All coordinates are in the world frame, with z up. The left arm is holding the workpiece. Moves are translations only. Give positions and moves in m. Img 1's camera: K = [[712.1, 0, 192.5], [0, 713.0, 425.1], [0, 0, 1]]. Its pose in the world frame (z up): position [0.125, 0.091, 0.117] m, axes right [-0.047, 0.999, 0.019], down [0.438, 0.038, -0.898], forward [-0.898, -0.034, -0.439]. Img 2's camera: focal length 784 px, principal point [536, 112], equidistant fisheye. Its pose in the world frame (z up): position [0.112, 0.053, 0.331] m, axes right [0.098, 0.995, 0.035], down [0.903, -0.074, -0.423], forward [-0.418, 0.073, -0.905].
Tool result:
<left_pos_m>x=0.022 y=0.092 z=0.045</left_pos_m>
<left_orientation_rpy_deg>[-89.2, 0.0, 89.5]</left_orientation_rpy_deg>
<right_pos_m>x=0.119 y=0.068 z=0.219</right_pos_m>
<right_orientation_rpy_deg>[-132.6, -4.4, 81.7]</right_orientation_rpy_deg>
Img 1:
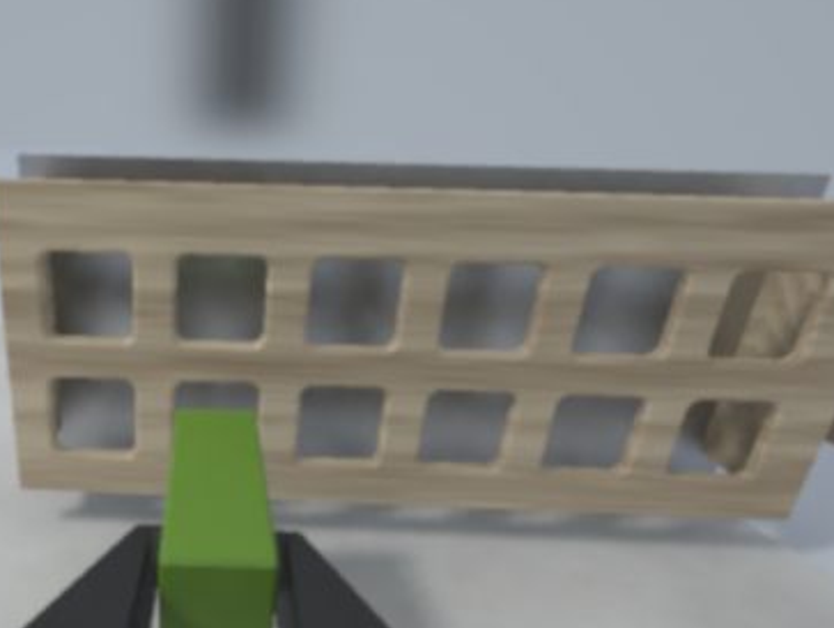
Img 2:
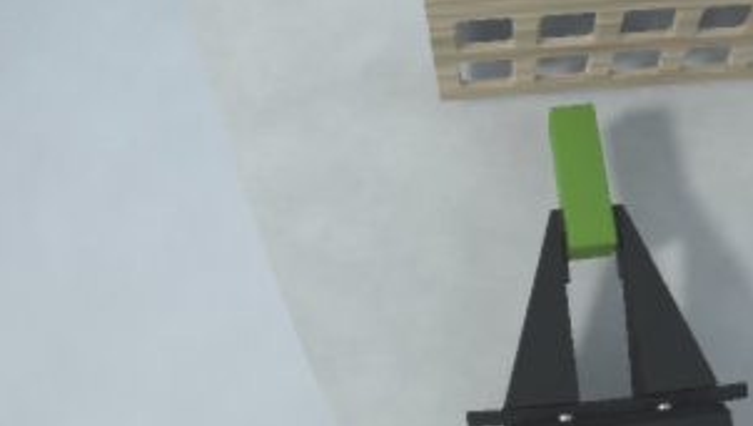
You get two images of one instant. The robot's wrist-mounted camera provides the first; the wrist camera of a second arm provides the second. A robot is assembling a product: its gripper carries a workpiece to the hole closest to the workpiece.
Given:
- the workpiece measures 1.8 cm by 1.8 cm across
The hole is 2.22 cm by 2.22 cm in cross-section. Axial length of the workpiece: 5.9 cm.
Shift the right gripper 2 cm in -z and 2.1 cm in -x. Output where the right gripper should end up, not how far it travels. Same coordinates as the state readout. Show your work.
Now at x=0.119 y=0.068 z=0.219
Move by x=-0.021 y=0.000 z=-0.020
x: 0.119 - 0.021 = 0.098
y: 0.068 + 0.000 = 0.068
z: 0.219 - 0.020 = 0.199
=> x=0.098 y=0.068 z=0.199
